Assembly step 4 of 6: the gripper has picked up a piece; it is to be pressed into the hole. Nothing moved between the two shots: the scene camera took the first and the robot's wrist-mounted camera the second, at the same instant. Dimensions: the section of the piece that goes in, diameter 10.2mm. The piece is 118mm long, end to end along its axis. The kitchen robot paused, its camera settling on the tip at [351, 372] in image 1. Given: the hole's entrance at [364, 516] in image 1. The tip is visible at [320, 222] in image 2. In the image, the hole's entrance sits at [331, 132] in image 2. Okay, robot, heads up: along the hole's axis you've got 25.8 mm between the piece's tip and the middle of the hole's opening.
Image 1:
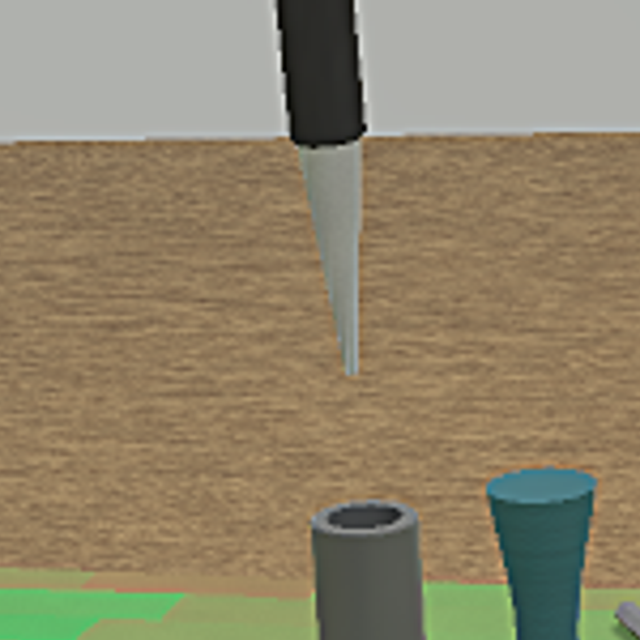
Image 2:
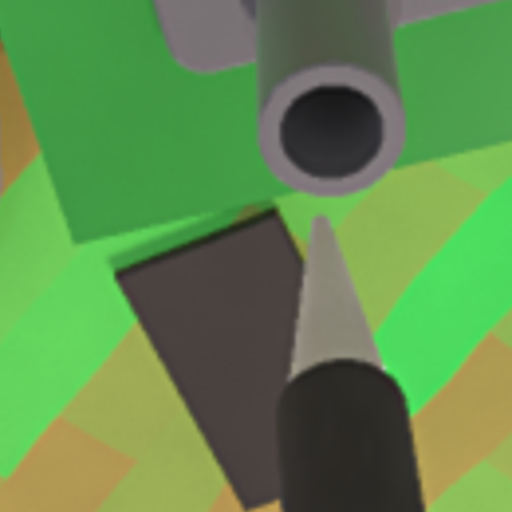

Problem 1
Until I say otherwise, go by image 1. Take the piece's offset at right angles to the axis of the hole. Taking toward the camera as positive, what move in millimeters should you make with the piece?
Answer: -2.6 mm
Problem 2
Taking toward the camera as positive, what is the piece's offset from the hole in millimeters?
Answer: 2.6 mm
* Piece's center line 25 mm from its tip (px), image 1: [336, 223]
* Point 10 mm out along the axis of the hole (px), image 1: [360, 459]
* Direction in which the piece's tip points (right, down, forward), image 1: [0.14, 0.93, 0.33]
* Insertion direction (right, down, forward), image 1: [0.11, 0.93, 0.34]
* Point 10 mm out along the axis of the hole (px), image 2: [334, 169]
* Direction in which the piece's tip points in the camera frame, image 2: [0.02, -0.52, 0.85]
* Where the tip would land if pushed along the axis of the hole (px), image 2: [313, 121]
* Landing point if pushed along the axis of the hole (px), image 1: [360, 522]
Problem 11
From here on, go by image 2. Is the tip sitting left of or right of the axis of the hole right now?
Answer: Left
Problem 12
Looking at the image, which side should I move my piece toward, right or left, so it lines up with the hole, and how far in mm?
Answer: Right, 2.0 mm
